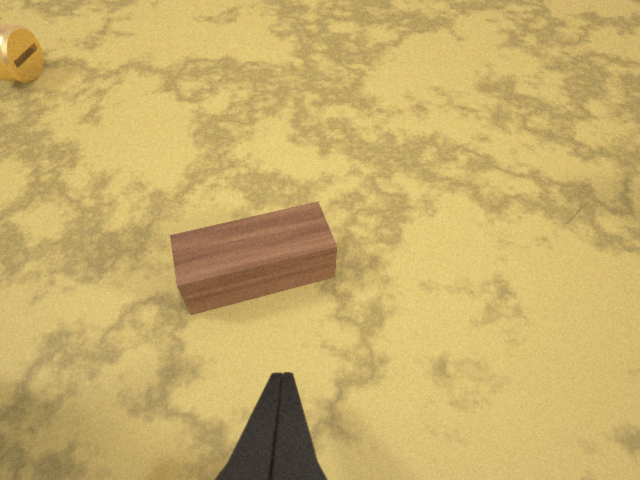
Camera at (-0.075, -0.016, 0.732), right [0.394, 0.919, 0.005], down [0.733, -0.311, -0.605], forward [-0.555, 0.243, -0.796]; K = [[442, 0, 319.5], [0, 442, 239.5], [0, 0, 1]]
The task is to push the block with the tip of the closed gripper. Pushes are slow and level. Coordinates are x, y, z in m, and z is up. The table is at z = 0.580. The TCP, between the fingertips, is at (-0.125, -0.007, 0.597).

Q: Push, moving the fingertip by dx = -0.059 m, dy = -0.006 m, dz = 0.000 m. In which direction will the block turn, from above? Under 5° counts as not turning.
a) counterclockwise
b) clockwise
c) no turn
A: b

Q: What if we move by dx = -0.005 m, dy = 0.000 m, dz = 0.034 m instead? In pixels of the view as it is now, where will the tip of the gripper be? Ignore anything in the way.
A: (268, 314)

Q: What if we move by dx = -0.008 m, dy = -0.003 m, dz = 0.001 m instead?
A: (263, 358)

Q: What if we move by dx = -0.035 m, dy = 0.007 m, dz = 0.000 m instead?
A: (267, 281)
